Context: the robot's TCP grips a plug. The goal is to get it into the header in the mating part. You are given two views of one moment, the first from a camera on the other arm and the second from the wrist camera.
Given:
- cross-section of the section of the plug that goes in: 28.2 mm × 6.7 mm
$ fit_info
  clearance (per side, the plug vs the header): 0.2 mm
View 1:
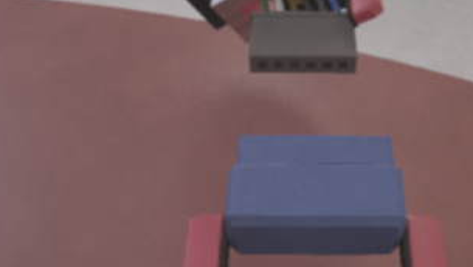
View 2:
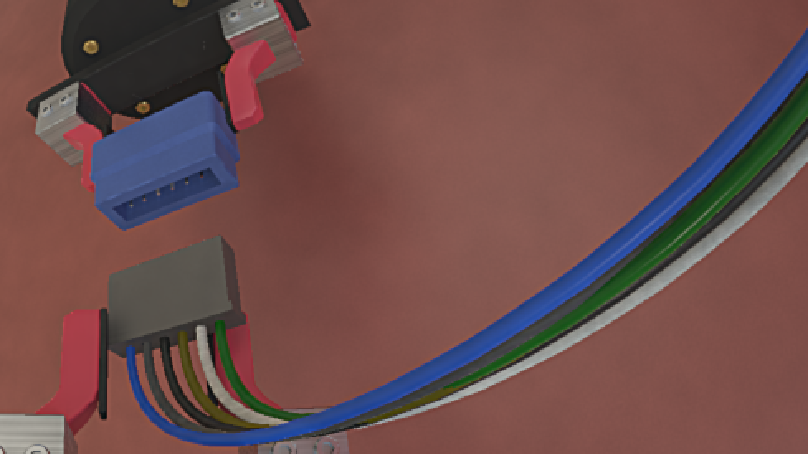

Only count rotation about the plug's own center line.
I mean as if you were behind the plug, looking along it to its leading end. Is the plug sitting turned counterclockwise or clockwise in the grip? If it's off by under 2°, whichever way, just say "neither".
counterclockwise
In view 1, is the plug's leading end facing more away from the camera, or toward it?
toward
